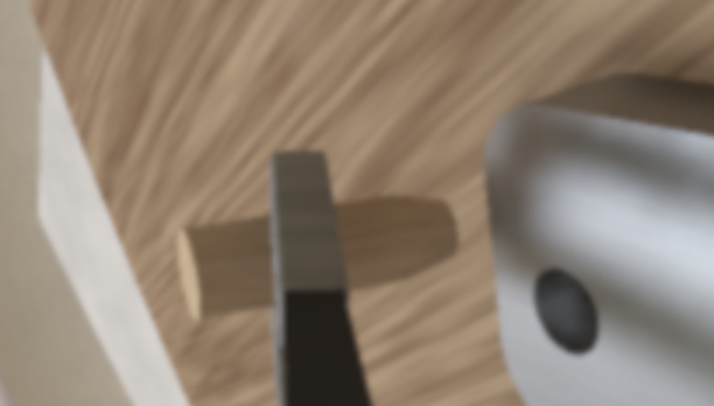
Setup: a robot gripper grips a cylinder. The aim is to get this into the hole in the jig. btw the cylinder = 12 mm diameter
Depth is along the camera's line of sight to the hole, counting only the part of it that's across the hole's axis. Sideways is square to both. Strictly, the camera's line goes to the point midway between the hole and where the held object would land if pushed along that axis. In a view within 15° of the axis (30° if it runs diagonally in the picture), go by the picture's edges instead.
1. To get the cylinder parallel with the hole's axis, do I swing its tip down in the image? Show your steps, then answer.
Tip at x=445, y=228
30 mm back along its center line: x=235, y=266
If it were straight, that would be at x=257, y=301
The difference has a component of 43.3 px up in the image
At about 7.8 px/mm, that's 43.3 / 7.8 = 5.6 mm
Its back end leans asin(5.6 / 30) = 11° that way, so its tip points down in the image
So: No
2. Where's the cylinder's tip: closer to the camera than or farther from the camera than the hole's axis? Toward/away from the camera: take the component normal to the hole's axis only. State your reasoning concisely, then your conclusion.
Tip at x=445, y=228, hole at x=565, y=312
Gap along the axis ≈ 5.9 mm
Pushed straight in, it lands at x=477, y=215
Its miss has a component of 41.1 px farther from the camera
Scale that way ≈ 4.3 px/mm
Offset = 41.1 / 4.3 = 9.6 mm
So: Farther
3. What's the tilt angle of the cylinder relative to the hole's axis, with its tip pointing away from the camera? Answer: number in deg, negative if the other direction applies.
-9
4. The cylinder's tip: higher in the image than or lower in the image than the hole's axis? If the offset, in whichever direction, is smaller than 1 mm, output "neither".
Higher
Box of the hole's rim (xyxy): [533, 268, 599, 355]
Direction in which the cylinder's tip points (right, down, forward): [0.93, -0.12, 0.36]
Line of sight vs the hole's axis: 53°
